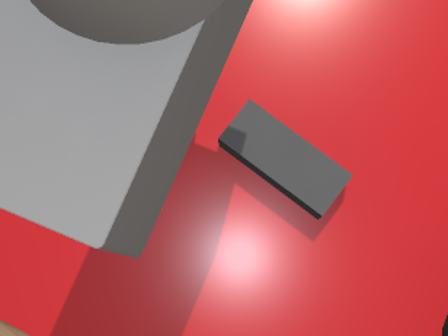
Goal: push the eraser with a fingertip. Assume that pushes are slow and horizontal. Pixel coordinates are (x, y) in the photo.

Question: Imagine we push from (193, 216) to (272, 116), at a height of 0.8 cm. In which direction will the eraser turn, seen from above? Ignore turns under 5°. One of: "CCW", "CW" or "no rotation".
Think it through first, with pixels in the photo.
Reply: In the photo, it goes mostly up.
The center of mass is at (284, 159).
The push's line passes left of the center of mass.
Pushing up, left of the center of mass, turns it clockwise.
Answer: CW
